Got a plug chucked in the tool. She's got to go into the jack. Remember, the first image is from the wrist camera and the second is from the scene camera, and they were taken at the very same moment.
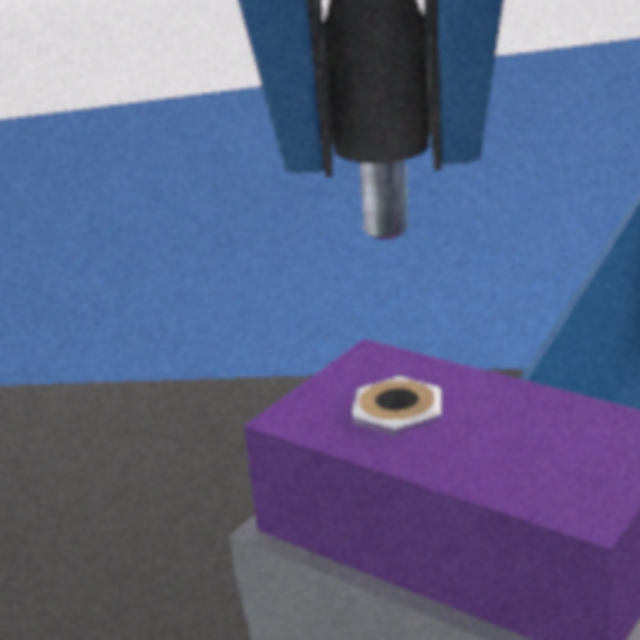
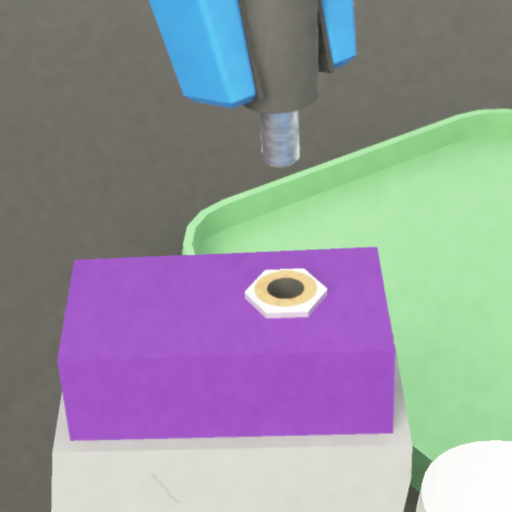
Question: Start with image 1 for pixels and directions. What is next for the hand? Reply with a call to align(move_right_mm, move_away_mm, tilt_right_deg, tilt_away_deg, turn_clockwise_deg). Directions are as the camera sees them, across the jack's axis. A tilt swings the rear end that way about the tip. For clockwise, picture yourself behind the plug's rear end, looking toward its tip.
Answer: align(-0.1, 0.0, 0, 0, 0)
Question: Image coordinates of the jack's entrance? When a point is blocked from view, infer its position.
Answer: (396, 399)
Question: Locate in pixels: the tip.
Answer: (387, 234)
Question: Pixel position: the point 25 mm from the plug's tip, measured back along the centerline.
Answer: (374, 31)
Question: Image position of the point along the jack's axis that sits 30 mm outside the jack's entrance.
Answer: (383, 183)
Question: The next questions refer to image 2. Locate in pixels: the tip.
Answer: (280, 161)
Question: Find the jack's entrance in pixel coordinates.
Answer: (285, 288)
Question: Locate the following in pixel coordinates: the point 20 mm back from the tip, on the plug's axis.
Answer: (276, 37)
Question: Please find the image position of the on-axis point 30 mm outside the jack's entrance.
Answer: (280, 121)
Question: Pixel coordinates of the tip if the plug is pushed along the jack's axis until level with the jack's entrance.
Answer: (285, 288)
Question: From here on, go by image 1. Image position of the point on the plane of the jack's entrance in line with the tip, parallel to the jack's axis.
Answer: (397, 399)
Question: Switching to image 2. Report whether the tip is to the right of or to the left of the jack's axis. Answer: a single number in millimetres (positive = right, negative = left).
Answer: -0.1
